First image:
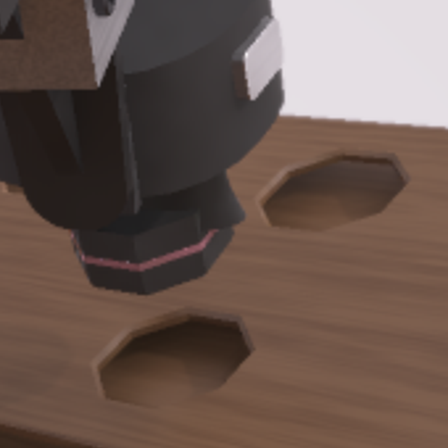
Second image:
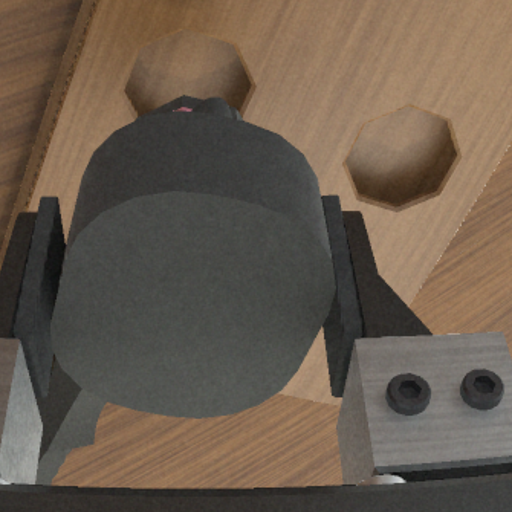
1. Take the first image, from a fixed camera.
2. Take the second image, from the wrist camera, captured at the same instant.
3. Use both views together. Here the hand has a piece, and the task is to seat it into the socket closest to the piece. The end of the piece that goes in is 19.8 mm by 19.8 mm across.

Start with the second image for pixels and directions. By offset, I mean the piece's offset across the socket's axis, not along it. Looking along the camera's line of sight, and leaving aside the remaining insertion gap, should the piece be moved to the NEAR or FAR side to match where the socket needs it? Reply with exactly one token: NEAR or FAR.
NEAR

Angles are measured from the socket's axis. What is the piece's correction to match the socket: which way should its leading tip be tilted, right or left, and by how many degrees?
Left, 4 degrees

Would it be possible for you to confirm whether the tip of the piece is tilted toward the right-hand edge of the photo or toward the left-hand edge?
It is tilted toward the right-hand edge.

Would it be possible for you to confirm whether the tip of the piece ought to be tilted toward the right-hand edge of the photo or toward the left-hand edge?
It ought to be tilted toward the left-hand edge.

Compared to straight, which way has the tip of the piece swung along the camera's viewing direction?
Toward the camera
